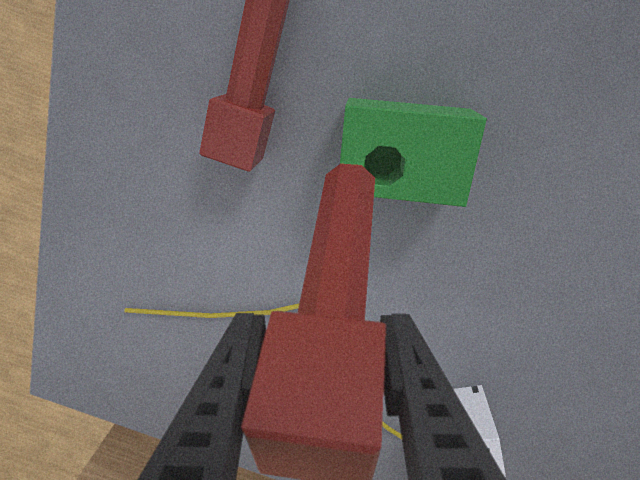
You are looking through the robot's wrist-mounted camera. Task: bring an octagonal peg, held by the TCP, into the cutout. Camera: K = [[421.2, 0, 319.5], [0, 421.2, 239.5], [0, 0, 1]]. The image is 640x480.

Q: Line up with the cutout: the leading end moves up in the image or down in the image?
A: down
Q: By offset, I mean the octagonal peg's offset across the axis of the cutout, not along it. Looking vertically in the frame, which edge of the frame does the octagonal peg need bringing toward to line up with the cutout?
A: The bottom edge
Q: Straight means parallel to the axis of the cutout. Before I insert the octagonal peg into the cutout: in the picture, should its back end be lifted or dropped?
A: Lifted
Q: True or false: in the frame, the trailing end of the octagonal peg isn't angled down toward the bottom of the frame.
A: False
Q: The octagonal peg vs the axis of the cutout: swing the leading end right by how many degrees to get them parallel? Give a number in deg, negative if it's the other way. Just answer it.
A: -1.8
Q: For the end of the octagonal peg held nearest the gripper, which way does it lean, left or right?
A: left
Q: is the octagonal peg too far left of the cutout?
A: yes
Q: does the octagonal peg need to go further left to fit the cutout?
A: no
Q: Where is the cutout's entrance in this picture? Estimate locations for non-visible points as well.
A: [384, 166]
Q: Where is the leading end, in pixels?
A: [350, 184]
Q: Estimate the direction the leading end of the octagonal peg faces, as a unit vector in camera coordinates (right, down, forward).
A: [0.14, -0.72, 0.68]
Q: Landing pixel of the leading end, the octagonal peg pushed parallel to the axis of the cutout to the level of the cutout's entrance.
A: [354, 155]
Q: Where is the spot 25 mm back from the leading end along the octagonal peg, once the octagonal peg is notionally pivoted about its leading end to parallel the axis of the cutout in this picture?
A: [345, 211]
